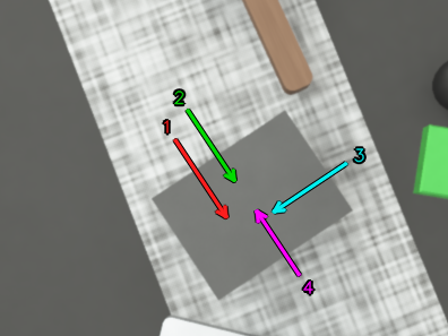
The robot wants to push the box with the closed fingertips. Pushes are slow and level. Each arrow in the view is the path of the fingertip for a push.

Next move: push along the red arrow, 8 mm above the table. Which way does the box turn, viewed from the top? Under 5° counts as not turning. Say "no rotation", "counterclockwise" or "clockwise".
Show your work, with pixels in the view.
The push goes from (175, 140) to (226, 216).
In the view, it goes mostly down.
The center of mass is at (250, 206).
The push's line passes left of the center of mass.
Pushing down, left of the center of mass, turns it counterclockwise.
Answer: counterclockwise
